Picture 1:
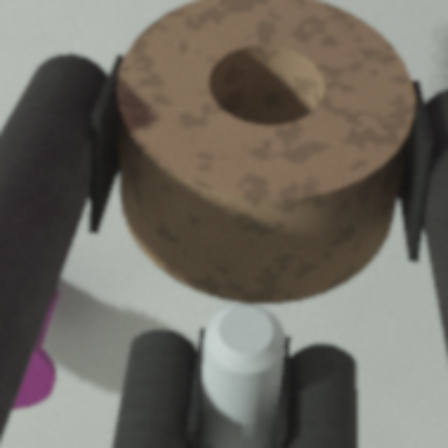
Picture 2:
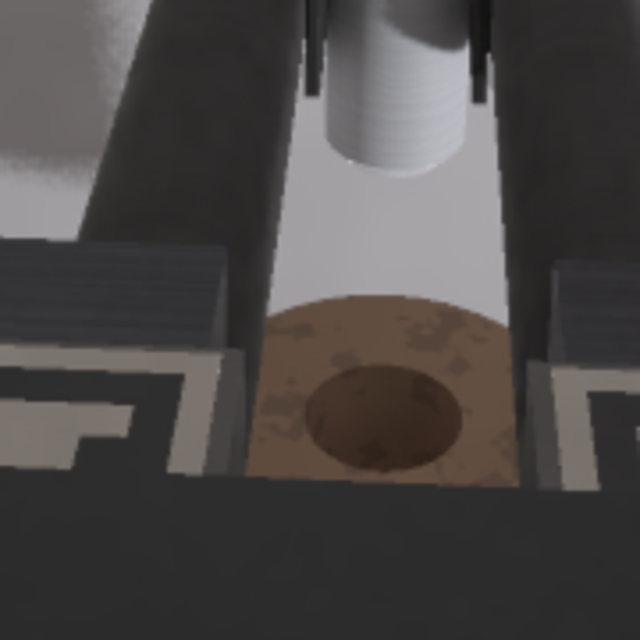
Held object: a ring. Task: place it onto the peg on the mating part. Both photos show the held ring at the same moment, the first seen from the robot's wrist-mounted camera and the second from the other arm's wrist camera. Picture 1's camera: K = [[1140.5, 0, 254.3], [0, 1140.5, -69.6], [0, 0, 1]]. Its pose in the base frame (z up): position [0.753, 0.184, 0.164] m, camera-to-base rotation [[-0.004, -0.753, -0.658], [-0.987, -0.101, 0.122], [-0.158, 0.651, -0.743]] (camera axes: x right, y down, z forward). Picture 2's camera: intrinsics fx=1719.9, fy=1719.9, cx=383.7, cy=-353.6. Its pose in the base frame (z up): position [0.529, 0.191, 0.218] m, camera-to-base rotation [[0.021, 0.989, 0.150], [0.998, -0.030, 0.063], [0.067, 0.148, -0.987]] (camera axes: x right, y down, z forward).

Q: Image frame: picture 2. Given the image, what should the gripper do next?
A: Shift the ring 2.1 mm closer to the camera. Then slide it straight on.
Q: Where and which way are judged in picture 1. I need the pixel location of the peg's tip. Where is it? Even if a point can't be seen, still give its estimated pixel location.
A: (245, 329)
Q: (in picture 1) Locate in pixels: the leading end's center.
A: (257, 189)
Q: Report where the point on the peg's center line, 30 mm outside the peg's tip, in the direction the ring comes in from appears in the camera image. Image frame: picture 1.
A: (256, 194)
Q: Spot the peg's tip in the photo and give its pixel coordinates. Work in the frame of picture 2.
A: (393, 152)
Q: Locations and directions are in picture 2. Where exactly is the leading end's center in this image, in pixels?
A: (383, 415)
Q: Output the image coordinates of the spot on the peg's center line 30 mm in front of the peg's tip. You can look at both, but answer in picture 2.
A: (383, 443)
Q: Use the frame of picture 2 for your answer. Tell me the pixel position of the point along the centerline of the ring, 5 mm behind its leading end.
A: (382, 461)
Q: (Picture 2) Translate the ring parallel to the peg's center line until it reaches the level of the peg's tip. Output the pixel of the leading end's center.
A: (393, 139)
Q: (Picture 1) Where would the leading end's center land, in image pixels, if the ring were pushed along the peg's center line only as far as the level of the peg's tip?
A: (247, 317)
